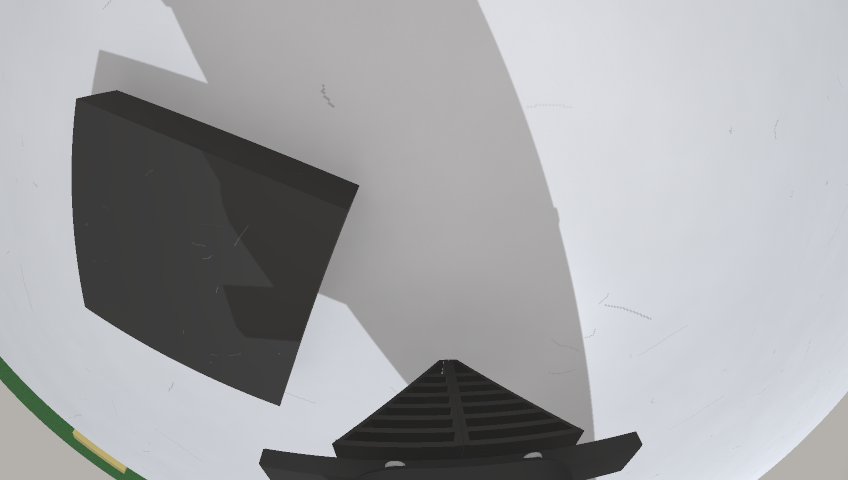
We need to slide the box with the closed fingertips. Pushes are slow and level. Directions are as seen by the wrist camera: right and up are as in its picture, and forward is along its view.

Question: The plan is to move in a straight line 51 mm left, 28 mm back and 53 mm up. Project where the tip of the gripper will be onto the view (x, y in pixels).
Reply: (275, 214)

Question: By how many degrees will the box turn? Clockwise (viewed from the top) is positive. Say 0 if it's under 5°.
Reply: -22

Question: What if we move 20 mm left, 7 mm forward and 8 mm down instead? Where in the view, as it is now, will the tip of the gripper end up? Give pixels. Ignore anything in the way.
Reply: (393, 378)
